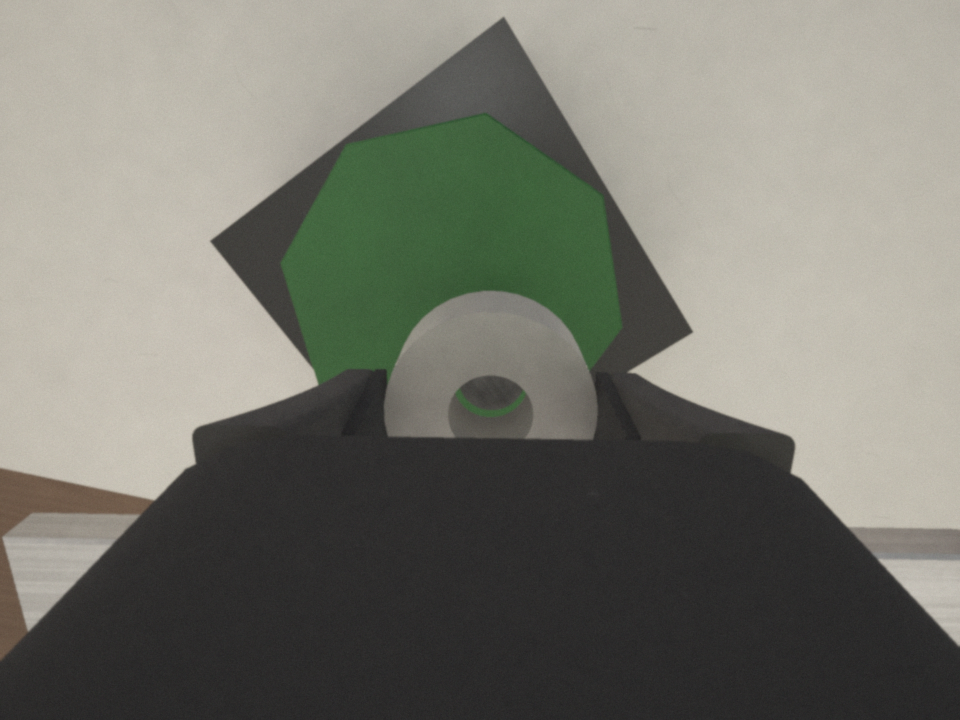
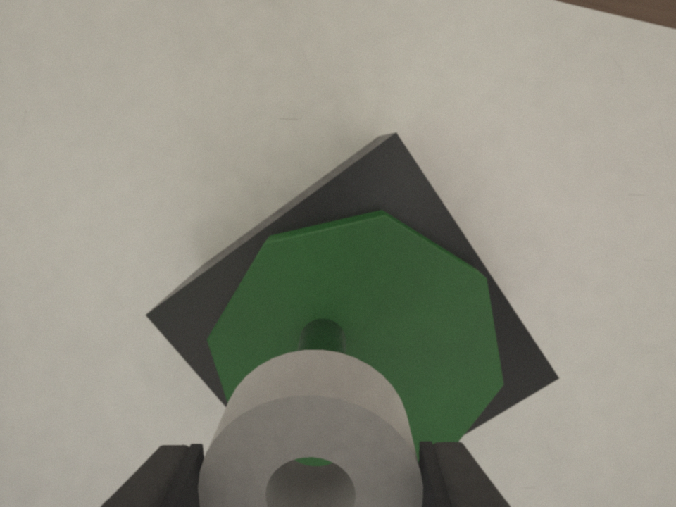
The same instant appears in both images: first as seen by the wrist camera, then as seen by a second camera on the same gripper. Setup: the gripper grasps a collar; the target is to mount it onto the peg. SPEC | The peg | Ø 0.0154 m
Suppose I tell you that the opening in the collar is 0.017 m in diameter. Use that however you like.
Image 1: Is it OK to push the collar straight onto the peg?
Yes. It's lined up and straight, so push it straight on.
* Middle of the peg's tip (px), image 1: (491, 379)
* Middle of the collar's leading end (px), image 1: (490, 382)
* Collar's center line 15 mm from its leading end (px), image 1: (490, 408)
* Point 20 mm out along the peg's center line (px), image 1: (491, 414)
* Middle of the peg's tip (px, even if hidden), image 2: (315, 425)
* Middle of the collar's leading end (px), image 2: (315, 434)
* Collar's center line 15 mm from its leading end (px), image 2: (311, 482)
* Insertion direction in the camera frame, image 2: [0.00, -0.24, 0.97]
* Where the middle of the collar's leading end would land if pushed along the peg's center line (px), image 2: (316, 426)
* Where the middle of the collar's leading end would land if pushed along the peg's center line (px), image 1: (490, 378)
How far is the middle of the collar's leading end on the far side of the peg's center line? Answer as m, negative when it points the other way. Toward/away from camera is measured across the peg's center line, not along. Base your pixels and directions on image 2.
0.000
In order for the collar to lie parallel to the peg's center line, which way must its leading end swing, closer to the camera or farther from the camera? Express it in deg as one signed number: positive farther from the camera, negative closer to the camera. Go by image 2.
0
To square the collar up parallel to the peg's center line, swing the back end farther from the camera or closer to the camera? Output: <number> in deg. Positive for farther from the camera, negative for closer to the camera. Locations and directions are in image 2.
0
